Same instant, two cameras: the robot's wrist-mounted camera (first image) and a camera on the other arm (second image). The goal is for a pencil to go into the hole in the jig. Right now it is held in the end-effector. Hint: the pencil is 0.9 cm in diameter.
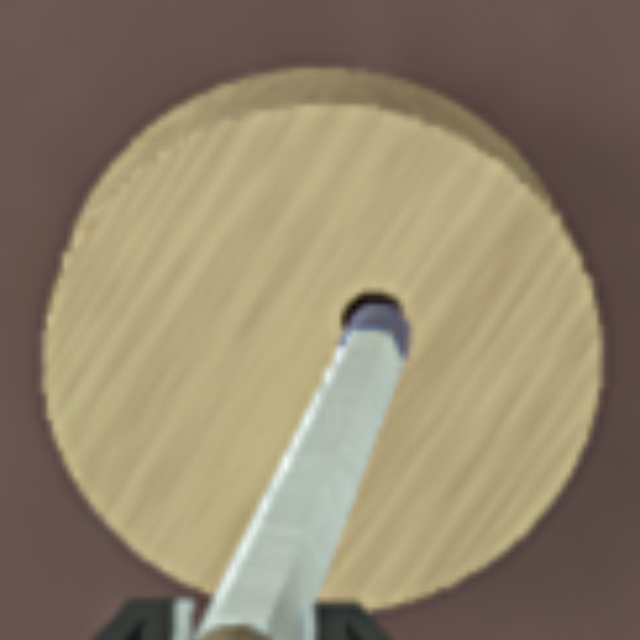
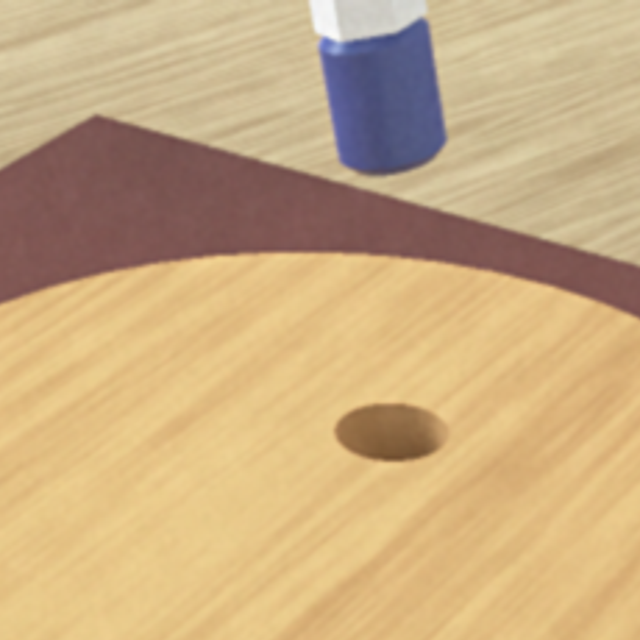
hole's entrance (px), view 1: (373, 320)
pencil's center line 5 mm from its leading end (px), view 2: (384, 101)
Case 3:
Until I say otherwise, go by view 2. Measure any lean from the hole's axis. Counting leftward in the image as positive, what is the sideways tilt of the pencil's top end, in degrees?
11.3°
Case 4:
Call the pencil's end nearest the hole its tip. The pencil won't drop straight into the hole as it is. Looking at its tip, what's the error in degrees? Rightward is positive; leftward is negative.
+11.3°
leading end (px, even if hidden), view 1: (381, 333)
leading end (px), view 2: (394, 160)
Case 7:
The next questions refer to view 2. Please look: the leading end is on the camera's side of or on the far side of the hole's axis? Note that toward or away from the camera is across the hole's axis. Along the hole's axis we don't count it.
far side
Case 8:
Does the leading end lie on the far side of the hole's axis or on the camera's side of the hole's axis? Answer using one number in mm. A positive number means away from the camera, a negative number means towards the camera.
7
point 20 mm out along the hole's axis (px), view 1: (382, 375)
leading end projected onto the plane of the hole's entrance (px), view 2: (386, 390)
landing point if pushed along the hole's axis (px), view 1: (371, 276)
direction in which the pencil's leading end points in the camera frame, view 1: [0.09, -0.21, 0.97]
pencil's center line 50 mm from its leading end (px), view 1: (321, 469)
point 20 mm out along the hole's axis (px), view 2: (399, 214)
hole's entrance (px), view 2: (391, 431)
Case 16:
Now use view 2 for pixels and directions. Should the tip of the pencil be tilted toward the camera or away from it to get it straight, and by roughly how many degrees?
Away from the camera, 5.2°
